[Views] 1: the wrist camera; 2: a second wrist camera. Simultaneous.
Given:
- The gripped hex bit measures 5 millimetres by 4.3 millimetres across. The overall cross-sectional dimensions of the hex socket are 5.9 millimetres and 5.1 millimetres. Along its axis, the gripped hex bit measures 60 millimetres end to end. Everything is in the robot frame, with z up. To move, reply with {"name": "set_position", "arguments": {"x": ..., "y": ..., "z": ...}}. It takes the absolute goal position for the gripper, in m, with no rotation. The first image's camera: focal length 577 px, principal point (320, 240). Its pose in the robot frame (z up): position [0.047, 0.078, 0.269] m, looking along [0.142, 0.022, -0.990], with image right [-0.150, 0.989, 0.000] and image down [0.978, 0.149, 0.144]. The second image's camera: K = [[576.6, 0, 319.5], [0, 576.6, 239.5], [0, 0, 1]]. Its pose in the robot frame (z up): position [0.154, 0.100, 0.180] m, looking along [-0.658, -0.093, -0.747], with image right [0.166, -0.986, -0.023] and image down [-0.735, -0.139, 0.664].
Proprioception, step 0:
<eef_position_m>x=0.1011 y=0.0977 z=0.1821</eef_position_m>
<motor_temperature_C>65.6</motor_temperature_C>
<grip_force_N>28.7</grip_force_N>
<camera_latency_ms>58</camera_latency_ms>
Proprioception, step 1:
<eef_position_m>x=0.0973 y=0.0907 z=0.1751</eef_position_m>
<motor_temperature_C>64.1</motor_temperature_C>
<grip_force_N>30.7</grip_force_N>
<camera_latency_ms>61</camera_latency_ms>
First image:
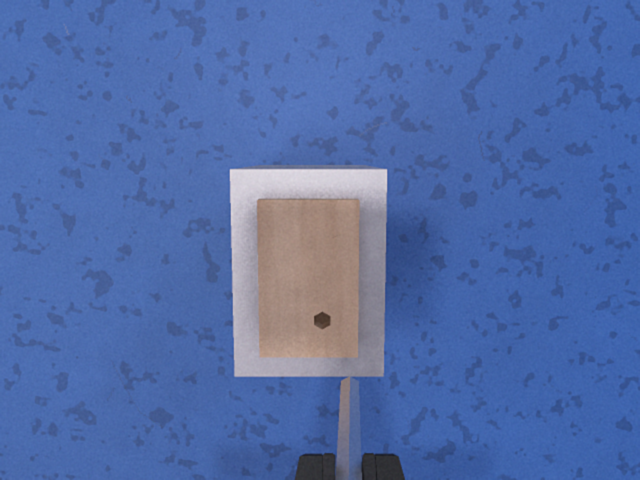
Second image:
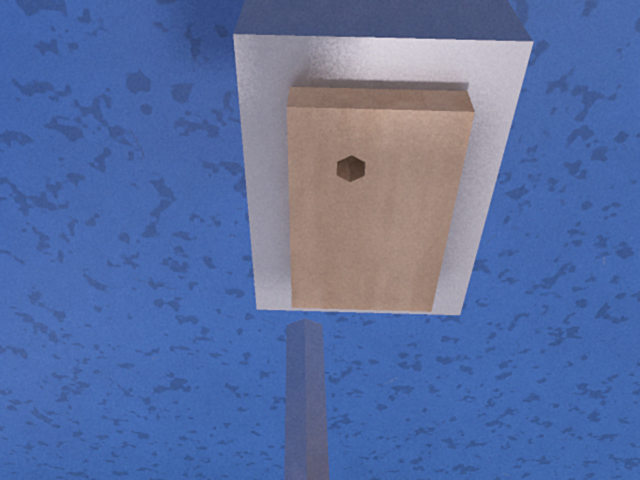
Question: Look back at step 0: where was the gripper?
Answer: x=0.1011 y=0.0977 z=0.1821
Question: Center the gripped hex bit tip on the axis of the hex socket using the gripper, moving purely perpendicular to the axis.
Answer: {"name": "set_position", "arguments": {"x": 0.0938, "y": 0.0836, "z": 0.1751}}
